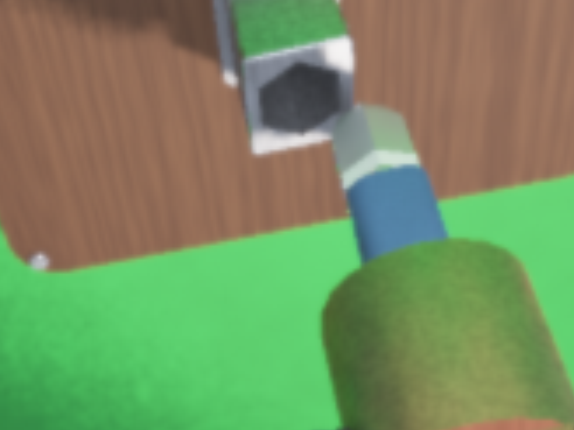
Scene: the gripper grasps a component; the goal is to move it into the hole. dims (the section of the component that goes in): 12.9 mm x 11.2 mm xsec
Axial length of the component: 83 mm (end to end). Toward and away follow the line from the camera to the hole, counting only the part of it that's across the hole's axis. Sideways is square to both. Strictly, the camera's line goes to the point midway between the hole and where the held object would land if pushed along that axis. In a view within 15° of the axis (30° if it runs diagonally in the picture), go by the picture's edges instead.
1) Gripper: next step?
Roll the component 6° clockwise, as seen from its rear end. Shift the component 8 mm left and 7 mm closer to the camera. Then push it straight in.

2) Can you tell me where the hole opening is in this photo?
(300, 99)

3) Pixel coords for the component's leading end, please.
(362, 122)

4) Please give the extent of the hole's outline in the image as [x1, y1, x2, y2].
[258, 62, 341, 135]

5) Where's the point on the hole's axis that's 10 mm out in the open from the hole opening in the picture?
(310, 138)

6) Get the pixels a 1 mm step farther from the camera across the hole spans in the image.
4.9

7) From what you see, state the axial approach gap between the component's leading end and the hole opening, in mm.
2

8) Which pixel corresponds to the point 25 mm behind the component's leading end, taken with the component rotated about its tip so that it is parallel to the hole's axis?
(397, 226)

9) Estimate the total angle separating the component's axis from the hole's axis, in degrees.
1
